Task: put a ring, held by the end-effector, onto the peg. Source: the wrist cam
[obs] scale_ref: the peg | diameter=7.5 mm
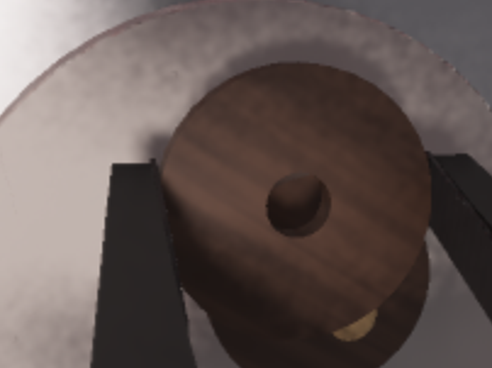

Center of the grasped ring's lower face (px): (290, 198)
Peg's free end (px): (354, 319)
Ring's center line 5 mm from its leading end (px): (298, 205)
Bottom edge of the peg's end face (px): (353, 335)
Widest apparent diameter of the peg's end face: 36 px
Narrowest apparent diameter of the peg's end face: 31 px
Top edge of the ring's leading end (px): (292, 61)
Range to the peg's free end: 15.6 cm
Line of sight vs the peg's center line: 26 degrees
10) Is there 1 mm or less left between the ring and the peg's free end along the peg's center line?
No
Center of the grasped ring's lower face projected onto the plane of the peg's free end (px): (283, 192)
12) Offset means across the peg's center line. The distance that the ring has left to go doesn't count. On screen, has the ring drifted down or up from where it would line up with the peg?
Up
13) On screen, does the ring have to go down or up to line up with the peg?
Down
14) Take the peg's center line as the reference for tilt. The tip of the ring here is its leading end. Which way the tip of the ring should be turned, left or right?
It should be turned to the left.
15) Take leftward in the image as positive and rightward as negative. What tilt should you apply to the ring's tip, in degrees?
2°
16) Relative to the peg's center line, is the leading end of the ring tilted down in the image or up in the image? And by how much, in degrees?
Down, 2 degrees
